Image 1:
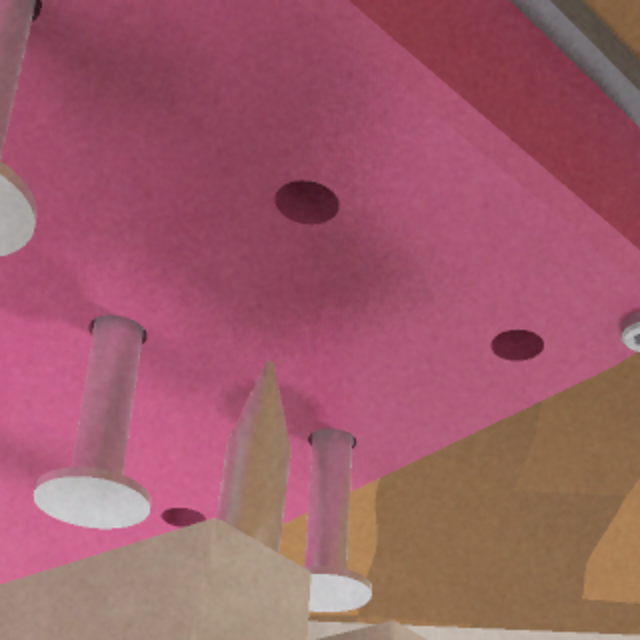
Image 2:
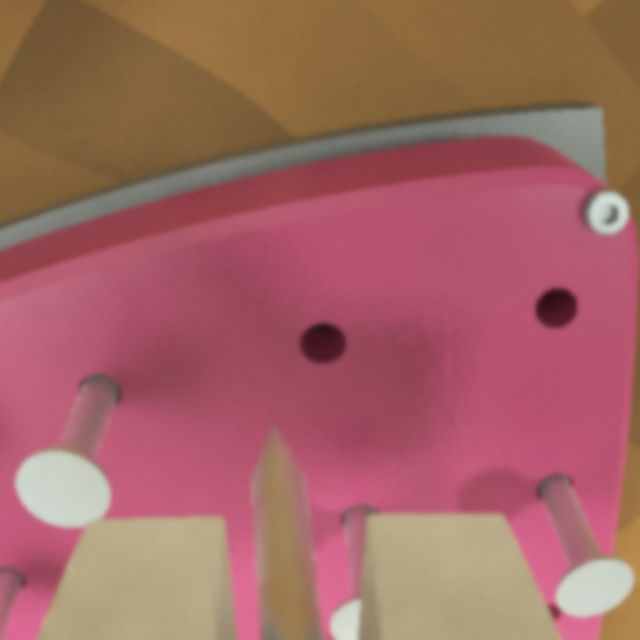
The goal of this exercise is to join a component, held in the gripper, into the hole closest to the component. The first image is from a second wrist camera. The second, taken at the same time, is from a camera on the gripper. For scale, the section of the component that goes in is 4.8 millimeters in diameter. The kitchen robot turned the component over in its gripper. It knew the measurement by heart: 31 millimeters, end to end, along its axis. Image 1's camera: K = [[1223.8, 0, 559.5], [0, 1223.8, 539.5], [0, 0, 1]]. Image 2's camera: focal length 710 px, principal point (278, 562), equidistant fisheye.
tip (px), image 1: (269, 363)
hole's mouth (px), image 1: (307, 203)
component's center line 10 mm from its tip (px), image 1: (255, 480)
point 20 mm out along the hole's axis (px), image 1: (294, 387)
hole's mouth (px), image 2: (323, 343)
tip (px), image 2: (273, 429)
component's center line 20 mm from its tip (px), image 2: (288, 600)
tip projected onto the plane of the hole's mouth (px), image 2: (276, 328)
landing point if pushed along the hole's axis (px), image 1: (286, 154)

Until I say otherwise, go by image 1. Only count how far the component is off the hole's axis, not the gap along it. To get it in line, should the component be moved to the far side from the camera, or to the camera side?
To the far side from the camera, 5.7 mm.

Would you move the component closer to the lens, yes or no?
No

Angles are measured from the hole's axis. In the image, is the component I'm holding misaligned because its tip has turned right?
Yes

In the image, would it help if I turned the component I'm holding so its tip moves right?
No

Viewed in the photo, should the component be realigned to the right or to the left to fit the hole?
Right

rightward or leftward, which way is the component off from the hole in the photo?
leftward

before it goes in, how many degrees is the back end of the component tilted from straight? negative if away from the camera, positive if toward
-7°

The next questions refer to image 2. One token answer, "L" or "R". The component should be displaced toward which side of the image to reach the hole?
R

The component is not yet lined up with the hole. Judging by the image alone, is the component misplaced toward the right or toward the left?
Toward the left

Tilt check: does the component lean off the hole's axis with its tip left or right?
left

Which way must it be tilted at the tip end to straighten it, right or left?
right
